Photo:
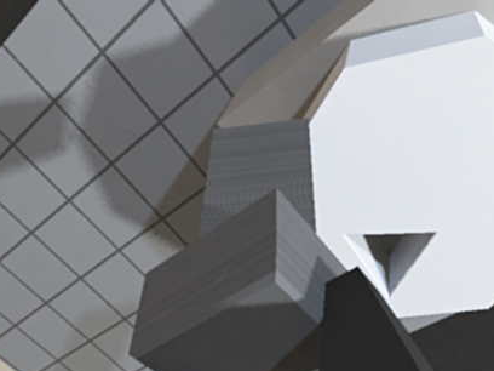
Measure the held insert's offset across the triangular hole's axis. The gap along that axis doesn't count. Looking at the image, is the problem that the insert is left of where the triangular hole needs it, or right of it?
It's left of it.
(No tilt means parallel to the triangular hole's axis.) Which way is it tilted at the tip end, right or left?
left
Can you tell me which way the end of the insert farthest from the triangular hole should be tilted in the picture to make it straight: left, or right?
Left
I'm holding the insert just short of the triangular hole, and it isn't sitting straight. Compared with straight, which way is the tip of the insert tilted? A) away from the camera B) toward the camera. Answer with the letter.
B
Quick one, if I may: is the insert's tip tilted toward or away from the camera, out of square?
Toward
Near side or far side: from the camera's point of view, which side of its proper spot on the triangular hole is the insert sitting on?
Near side
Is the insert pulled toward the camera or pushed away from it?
pulled
